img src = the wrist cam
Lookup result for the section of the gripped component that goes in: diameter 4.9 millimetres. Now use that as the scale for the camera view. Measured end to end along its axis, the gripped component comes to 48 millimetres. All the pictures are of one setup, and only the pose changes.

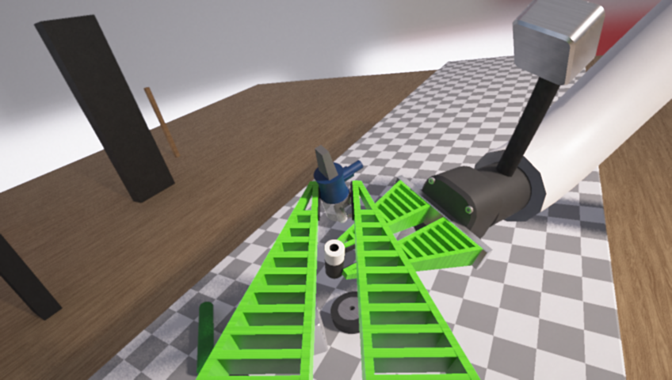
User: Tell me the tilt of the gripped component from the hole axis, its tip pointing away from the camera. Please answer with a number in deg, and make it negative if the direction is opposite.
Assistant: 1

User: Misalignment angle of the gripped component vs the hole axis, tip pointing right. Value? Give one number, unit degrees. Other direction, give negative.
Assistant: 11

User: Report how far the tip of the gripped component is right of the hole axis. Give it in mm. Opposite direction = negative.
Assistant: 5

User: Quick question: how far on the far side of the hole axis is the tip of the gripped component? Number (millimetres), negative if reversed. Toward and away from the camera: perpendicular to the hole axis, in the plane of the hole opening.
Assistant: 4
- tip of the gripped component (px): x=342, y=220

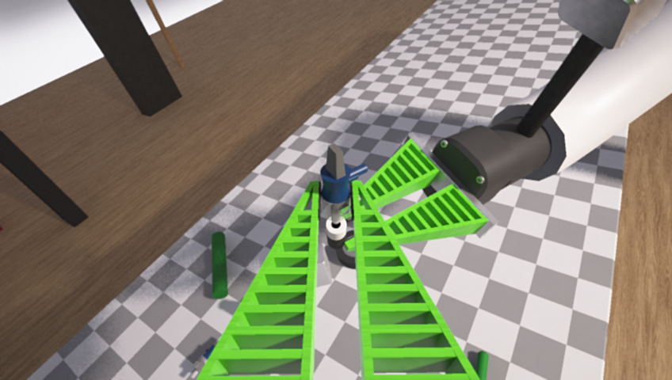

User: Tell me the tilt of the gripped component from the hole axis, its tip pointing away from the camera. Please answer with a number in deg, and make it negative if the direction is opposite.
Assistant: -14

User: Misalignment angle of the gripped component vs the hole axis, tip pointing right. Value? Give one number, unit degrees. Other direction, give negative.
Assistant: -1

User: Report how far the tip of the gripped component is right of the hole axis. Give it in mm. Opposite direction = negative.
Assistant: 0

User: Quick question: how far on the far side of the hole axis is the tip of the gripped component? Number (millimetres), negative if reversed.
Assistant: -2
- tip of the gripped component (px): x=335, y=220

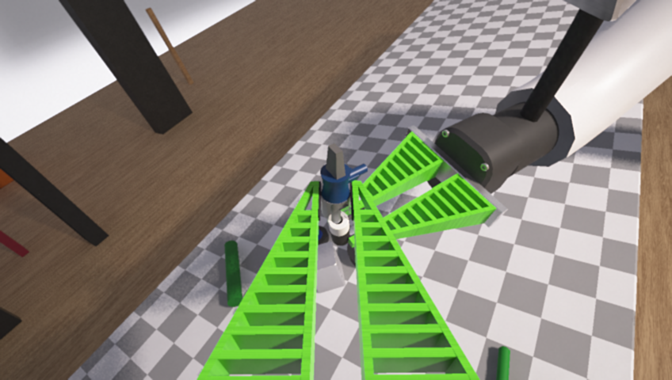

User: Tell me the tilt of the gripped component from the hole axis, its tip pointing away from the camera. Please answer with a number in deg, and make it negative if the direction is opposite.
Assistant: -12

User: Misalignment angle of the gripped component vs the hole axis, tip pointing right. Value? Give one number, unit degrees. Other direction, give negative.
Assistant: -6

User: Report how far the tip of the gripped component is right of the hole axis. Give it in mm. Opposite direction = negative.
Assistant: -1

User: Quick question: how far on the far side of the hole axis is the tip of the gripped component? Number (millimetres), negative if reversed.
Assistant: -3
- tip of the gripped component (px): x=335, y=220

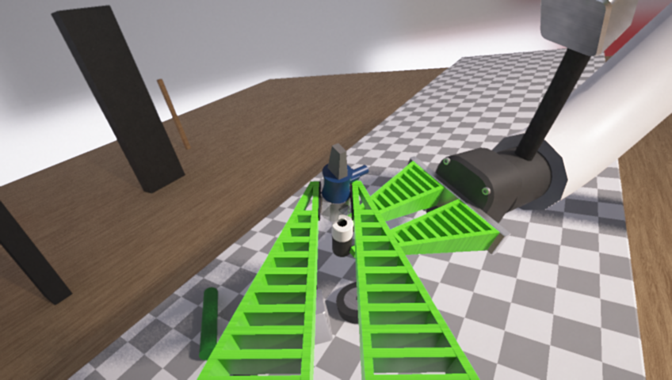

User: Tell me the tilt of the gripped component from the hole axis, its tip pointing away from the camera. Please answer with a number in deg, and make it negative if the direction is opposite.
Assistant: 0

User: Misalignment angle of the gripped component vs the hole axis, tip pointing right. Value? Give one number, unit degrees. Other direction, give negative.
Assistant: -3

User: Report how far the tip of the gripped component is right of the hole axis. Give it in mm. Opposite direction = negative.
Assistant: -4

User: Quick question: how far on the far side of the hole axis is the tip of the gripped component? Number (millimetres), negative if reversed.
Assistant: 0
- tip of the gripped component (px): x=333, y=220
